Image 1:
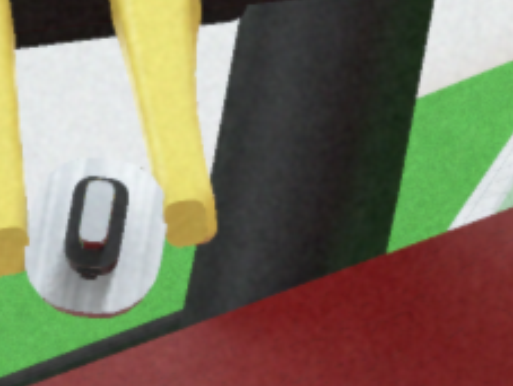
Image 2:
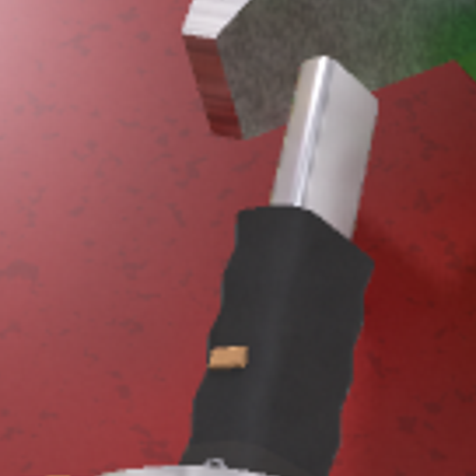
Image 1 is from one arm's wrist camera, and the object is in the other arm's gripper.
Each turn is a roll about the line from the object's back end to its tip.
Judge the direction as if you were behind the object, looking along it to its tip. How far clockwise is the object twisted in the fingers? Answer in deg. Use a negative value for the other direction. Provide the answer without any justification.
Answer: -17
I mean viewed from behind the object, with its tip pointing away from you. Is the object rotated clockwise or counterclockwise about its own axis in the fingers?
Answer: Counterclockwise
